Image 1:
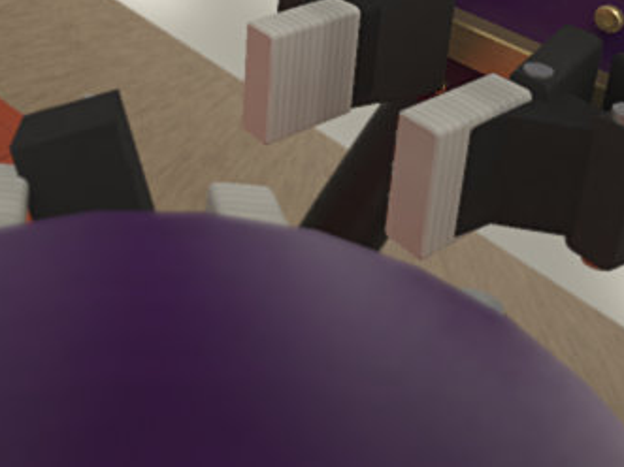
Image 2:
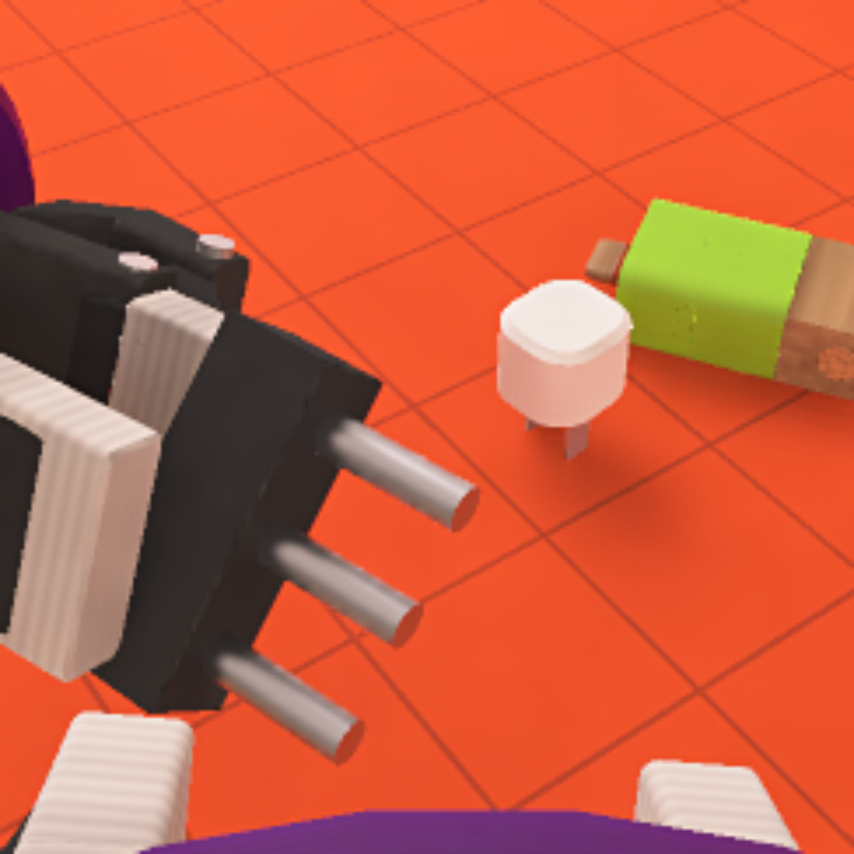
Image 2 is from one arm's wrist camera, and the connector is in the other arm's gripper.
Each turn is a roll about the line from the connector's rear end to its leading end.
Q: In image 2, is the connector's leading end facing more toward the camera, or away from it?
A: Toward
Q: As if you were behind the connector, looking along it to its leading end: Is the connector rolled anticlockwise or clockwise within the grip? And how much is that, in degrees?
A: 22 deg anticlockwise
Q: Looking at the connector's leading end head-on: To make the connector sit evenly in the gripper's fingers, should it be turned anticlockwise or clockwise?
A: Anticlockwise
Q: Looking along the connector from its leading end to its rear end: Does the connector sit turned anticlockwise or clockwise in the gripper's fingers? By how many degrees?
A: 22 deg clockwise
